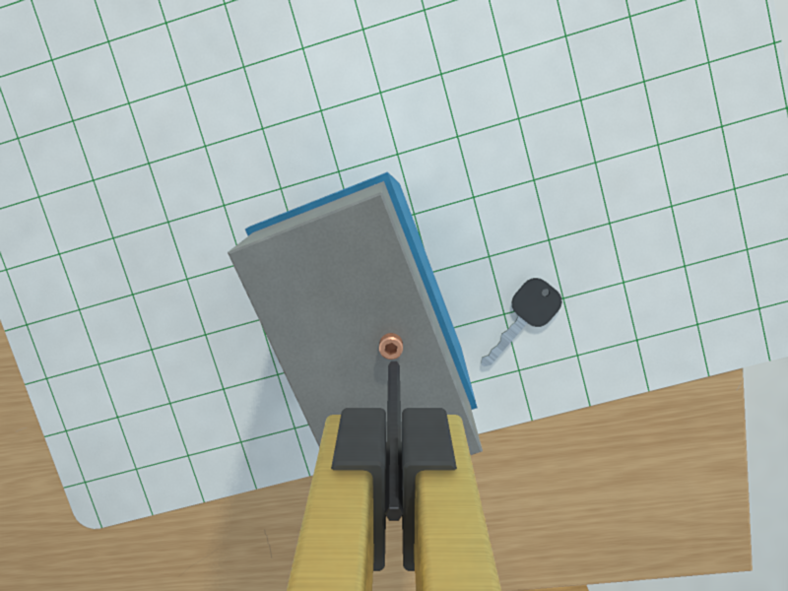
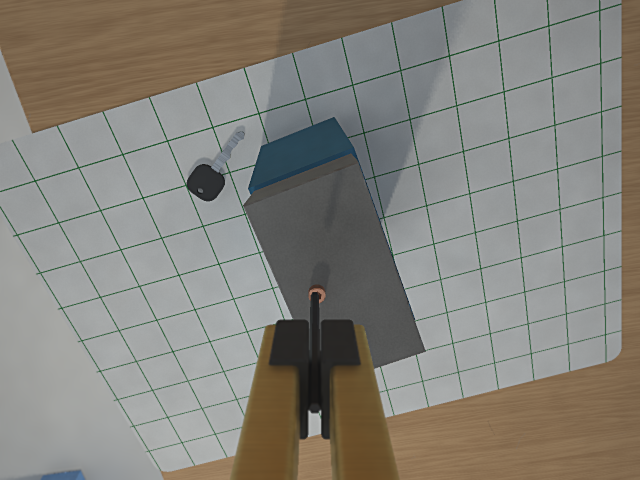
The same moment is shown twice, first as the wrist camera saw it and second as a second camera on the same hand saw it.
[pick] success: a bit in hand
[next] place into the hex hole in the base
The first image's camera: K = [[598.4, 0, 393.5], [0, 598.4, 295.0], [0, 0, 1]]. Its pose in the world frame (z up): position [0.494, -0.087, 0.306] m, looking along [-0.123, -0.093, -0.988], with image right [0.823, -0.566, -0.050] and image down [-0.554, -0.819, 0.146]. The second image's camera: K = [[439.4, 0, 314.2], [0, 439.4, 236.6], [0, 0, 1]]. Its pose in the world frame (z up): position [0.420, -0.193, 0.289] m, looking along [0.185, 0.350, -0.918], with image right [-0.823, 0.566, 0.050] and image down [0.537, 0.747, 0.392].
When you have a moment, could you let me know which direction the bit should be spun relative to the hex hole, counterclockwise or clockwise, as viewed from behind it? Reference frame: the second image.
Counterclockwise
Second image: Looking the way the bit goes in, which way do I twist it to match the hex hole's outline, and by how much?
Counterclockwise, 21°
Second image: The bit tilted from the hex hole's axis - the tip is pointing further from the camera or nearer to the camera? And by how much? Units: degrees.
0 deg
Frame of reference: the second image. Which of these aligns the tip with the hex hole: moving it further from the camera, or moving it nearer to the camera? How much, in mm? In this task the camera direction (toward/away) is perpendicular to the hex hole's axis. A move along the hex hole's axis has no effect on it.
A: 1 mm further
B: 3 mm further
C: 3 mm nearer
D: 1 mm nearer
B
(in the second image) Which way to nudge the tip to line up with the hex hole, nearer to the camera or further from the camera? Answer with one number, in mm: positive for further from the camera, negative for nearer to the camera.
3
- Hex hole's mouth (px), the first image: (391, 348)
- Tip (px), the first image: (393, 365)
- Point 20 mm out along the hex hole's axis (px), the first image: (390, 376)
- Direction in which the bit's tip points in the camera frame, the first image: [0.00, -0.27, 0.96]
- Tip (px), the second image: (314, 295)
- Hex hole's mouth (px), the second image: (316, 296)
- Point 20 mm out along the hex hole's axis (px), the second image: (317, 318)
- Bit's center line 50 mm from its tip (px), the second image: (314, 368)
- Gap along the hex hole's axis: 5 mm
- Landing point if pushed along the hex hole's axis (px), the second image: (314, 289)
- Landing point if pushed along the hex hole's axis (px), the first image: (393, 357)
